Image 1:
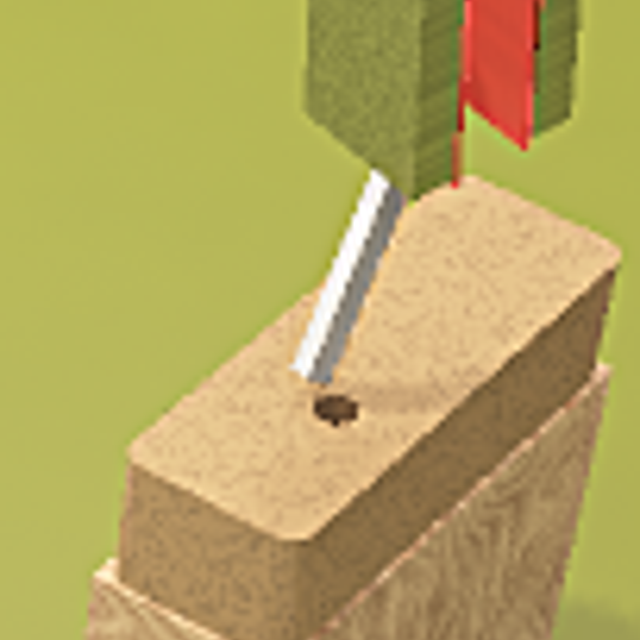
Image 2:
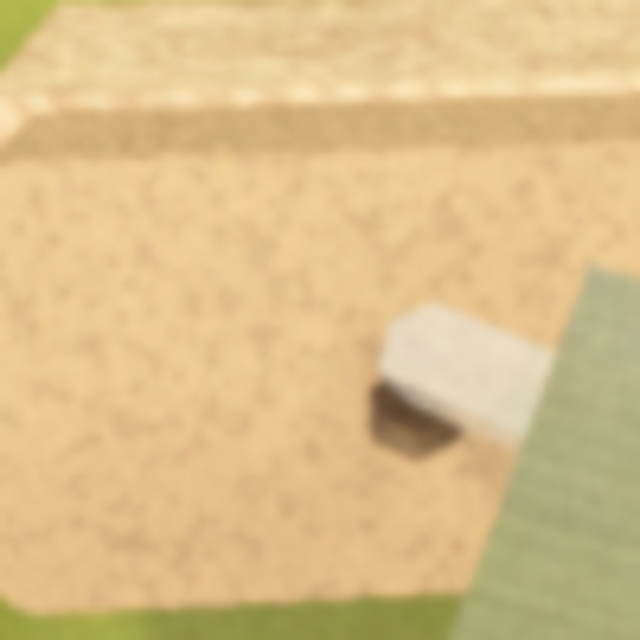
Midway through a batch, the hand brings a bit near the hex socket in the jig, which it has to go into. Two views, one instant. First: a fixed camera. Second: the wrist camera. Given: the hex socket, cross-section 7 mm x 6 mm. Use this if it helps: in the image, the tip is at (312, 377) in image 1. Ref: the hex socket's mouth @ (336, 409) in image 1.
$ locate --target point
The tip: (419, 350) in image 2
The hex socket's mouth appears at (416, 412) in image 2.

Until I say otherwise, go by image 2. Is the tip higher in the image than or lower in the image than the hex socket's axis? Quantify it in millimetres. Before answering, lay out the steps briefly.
Tip at (419, 350), hex socket at (416, 412)
Gap along the axis ≈ 2.8 mm
Pushed straight in, it lands at (419, 340)
Its miss has a component of 71.9 px toward the top of the picture
Scale that way ≈ 15.32 px/mm
Offset = 71.9 / 15.32 = 4.7 mm
=> 4.7 mm higher
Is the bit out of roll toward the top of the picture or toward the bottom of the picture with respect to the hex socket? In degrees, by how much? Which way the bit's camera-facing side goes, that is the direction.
18 degrees up
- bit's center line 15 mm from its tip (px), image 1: (355, 273)
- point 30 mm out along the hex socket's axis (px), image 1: (368, 223)
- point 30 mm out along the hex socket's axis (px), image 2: (424, 554)
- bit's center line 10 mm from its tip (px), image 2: (498, 385)
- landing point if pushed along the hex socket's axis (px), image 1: (309, 394)
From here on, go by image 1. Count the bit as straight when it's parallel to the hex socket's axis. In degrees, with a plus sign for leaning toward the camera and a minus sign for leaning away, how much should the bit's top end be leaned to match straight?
+24°
